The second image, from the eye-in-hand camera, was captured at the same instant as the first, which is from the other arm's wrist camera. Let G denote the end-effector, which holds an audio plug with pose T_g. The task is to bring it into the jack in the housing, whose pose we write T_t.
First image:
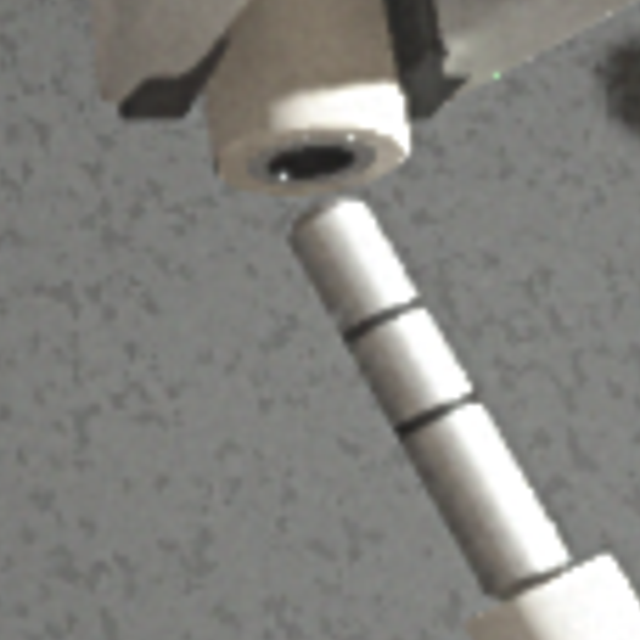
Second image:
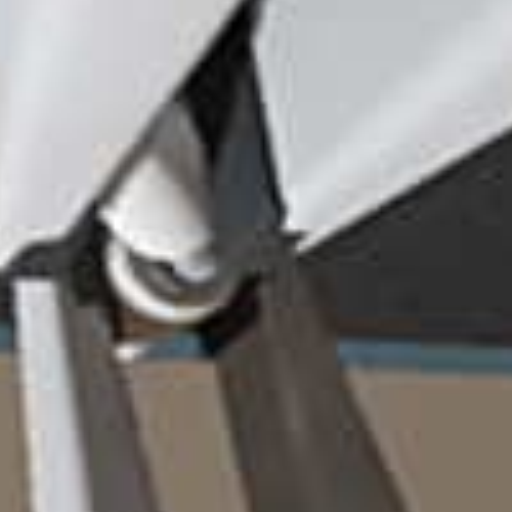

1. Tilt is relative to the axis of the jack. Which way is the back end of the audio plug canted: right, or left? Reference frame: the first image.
It's canted right.
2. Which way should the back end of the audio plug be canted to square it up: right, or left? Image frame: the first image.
It should be canted left.
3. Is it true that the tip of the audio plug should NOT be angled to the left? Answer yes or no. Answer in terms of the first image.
yes
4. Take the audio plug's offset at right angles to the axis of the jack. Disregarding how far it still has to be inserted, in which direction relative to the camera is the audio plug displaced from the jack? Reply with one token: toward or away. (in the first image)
toward
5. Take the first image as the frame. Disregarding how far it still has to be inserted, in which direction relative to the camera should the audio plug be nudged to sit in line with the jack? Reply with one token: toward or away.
away
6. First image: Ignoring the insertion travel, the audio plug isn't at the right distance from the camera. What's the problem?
It's too close to the camera.
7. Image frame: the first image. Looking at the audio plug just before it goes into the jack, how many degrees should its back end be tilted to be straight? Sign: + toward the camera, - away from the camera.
+9°
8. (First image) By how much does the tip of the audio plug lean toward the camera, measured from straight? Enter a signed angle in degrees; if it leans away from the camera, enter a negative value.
9°
